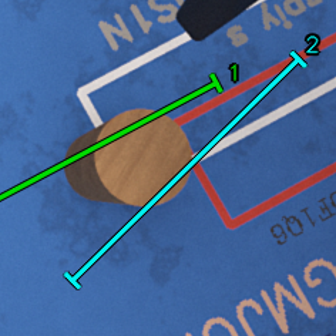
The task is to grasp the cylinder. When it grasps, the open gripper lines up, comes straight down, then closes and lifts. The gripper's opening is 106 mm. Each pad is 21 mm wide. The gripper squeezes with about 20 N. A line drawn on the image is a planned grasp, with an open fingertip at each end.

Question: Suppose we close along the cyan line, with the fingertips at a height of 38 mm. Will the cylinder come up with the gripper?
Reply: No.
